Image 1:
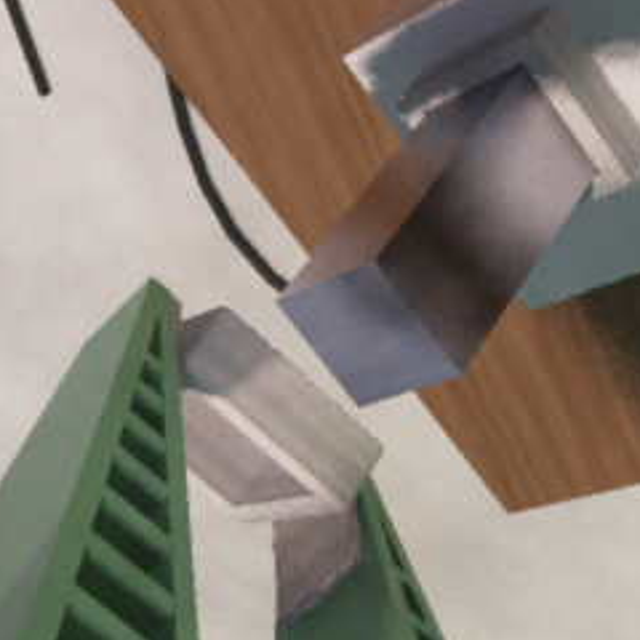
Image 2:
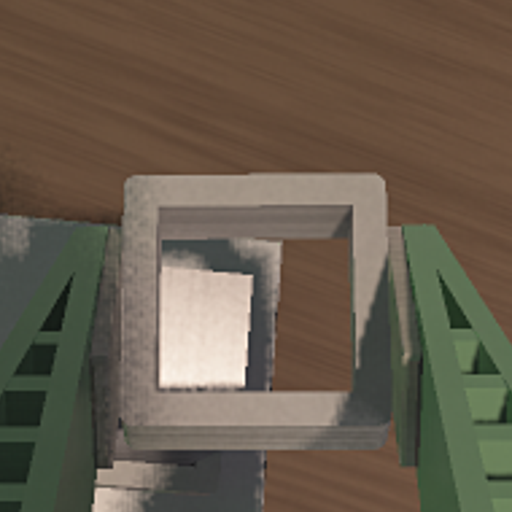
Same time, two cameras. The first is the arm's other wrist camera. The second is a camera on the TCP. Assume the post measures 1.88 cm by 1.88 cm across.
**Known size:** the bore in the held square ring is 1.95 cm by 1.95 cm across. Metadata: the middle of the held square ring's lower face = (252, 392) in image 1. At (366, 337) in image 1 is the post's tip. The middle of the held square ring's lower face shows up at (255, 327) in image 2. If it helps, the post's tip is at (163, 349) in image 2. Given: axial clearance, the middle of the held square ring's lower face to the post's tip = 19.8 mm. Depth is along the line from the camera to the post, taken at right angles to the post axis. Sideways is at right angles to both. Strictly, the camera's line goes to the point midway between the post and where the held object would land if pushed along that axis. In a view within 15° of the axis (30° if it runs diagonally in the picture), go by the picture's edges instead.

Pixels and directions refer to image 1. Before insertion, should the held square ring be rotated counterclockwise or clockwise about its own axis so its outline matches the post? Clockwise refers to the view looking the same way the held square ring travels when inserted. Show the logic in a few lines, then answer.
Across its leading end, its midline runs from (172, 322) to (328, 460)
Matched to the post, that would run from (175, 321) to (325, 460)
So it's rolled about 4° counterclockwise
=> Clockwise
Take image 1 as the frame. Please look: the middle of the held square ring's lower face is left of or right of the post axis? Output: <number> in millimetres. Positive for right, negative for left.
-7.1
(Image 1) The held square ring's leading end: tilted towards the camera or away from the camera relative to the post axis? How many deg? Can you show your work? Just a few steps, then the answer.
If it were straight, the held square ring would be seen about 52° from end-on
It's seen about 66° from end-on
Its rear end leans 66 - 52 = 14° away from the camera, so its leading end points towards the camera
=> Towards, 14°
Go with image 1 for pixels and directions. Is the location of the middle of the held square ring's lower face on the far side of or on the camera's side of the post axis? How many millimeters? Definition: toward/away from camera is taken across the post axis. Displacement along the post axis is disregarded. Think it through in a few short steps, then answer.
Leading end at (252, 392), post at (366, 337)
Gap along the axis ≈ 19.8 mm
Pushed straight on, it lands at (327, 294)
Its miss has a component of 11.3 px towards the camera
Scale that way ≈ 5.25 px/mm
Offset = 11.3 / 5.25 = 2.2 mm
=> Camera's side, 2.2 mm
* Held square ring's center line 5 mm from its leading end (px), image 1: (231, 425)
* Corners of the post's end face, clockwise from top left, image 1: (274, 301), (374, 259), (461, 375), (358, 408)
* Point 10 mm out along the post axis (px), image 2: (173, 339)
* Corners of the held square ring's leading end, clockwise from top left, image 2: (129, 209), (380, 207), (387, 450), (125, 451)
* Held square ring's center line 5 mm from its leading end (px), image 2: (255, 310)
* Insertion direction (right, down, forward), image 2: [-0.12, 0.14, 0.98]
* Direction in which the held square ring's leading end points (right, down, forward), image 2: [0.03, 0.34, 0.94]
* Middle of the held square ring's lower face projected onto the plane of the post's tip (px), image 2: (229, 349)
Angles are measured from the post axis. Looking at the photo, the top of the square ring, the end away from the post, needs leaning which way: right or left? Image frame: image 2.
right
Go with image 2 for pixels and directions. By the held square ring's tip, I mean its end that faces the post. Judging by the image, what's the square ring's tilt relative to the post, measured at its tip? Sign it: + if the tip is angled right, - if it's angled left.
8°
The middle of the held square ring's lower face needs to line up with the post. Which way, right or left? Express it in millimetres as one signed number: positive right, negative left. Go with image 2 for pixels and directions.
-7.5
